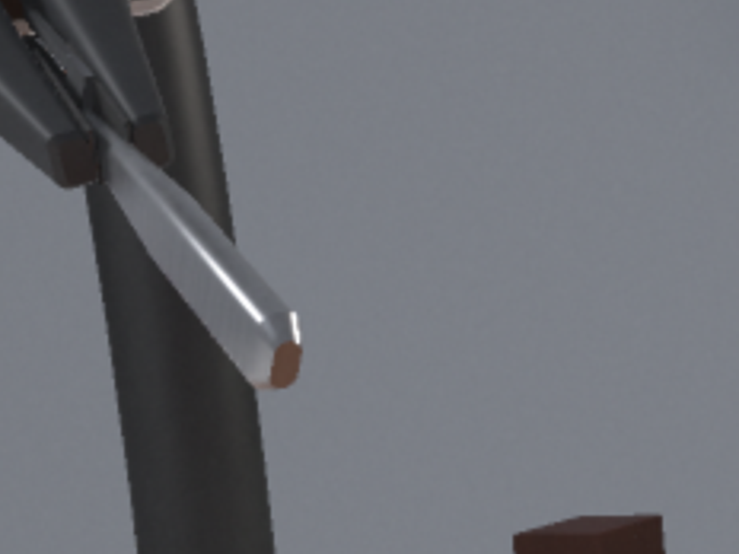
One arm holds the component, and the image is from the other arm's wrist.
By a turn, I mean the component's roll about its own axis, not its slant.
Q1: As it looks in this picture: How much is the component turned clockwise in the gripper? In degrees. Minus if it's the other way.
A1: 18
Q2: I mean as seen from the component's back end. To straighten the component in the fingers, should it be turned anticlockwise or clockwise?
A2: clockwise
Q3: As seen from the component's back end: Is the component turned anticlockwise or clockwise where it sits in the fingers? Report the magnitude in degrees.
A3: anticlockwise, 18°
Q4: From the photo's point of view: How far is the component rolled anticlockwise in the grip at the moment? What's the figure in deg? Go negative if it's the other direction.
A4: -18
